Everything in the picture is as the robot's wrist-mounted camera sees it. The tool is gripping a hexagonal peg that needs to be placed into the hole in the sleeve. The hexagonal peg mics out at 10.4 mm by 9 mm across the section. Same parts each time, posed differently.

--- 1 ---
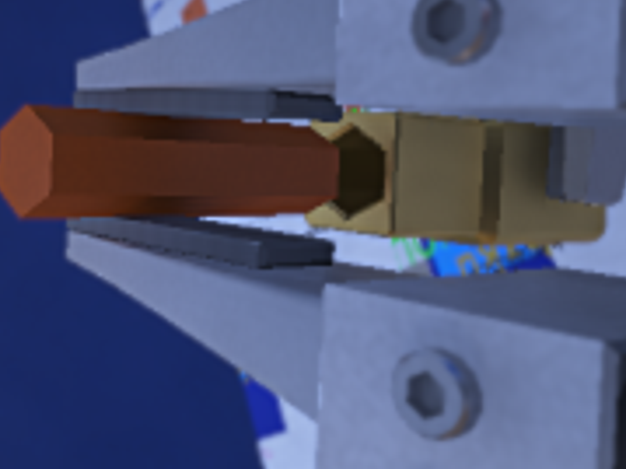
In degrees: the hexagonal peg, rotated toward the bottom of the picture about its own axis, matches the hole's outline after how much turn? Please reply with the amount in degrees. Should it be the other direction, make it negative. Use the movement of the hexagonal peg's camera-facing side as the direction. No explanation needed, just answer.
0
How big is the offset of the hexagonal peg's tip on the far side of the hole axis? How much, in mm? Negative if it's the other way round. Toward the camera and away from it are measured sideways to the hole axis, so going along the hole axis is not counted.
0.0
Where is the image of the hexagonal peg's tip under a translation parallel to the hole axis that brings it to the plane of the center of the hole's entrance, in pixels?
[348, 171]

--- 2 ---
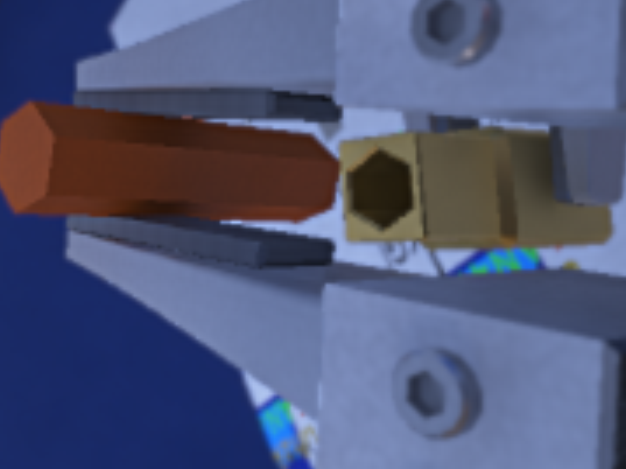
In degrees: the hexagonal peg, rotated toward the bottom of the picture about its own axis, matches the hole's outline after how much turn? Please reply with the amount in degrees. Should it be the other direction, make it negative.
-15
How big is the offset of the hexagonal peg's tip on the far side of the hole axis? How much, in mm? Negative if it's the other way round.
-7.1
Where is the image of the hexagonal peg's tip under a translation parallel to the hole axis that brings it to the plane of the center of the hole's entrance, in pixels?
[426, 181]

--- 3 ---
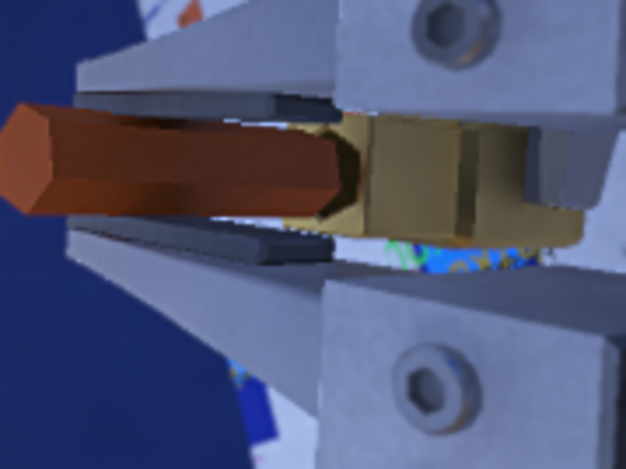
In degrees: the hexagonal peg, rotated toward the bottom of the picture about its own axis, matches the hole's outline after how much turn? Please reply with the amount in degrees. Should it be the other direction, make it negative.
14
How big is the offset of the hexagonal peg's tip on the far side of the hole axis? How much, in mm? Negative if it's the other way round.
-1.8
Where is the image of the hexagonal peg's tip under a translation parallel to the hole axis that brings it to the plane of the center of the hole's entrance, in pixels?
[336, 174]

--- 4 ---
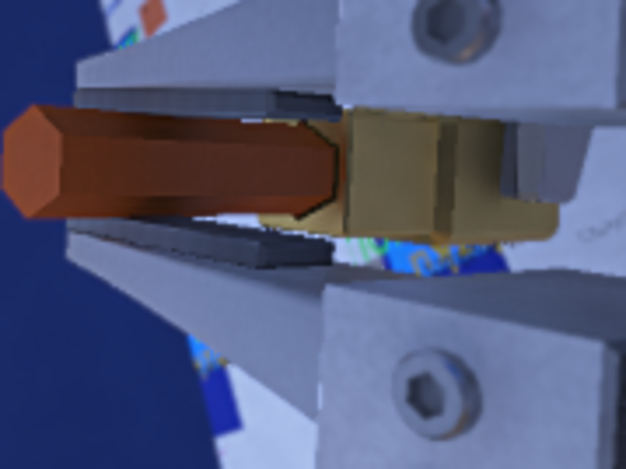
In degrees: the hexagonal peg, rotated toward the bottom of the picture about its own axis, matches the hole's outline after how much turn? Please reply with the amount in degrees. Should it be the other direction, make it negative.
0
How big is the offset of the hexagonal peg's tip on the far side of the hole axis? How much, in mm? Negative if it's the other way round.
0.0
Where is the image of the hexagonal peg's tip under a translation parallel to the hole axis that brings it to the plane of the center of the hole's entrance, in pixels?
[301, 169]

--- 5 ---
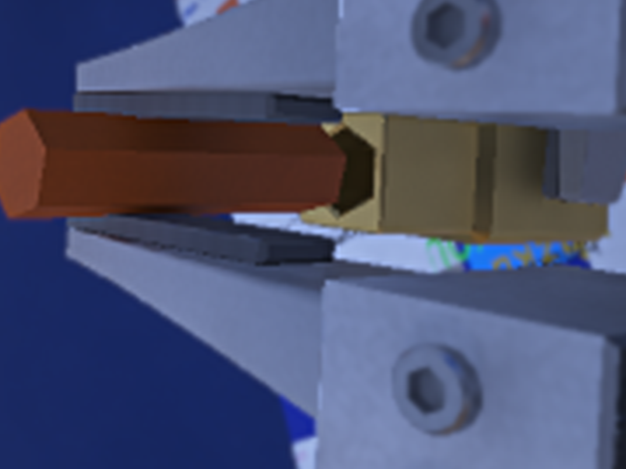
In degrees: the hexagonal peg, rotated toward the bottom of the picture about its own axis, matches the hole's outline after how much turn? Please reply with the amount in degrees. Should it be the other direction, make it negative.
-12
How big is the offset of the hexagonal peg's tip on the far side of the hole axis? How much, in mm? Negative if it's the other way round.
-3.8
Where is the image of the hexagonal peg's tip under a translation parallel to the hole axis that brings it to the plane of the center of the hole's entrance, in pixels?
[365, 170]

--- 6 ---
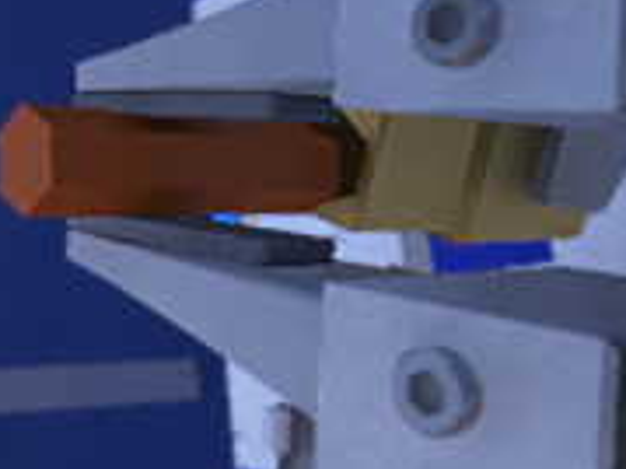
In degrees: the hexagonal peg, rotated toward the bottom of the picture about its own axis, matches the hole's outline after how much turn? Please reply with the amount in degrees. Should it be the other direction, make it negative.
21
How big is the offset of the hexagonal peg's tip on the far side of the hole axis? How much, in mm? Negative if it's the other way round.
1.9
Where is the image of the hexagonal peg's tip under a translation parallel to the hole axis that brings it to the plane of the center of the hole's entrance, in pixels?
[311, 169]

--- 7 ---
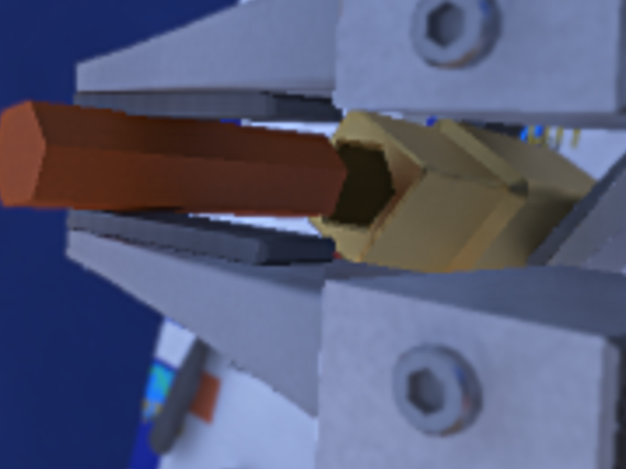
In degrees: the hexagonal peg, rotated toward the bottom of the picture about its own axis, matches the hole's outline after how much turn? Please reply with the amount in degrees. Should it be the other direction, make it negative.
15
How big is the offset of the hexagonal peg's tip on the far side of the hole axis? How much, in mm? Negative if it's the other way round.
1.4
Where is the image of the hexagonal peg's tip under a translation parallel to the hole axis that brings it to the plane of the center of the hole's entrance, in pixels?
[341, 182]
